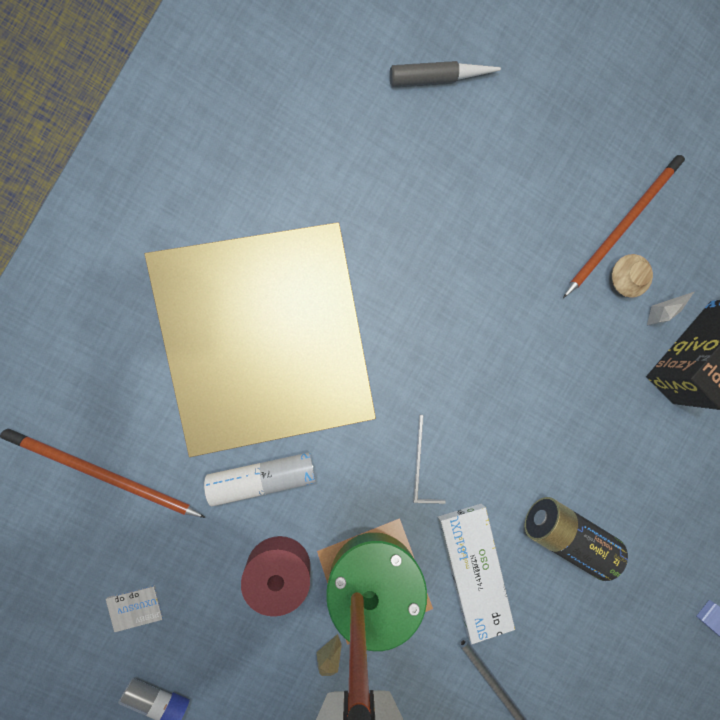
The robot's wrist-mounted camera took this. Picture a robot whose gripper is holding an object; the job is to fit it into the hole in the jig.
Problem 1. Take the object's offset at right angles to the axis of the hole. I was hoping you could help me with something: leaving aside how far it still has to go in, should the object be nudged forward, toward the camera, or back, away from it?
back

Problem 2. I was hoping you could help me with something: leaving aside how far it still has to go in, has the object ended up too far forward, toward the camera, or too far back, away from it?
forward

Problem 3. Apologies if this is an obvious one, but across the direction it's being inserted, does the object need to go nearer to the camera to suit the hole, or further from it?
further

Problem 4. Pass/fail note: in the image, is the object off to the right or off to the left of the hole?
Off to the left

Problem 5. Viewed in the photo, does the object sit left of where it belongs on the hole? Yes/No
Yes

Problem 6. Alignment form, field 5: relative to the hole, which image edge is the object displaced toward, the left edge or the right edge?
Left edge
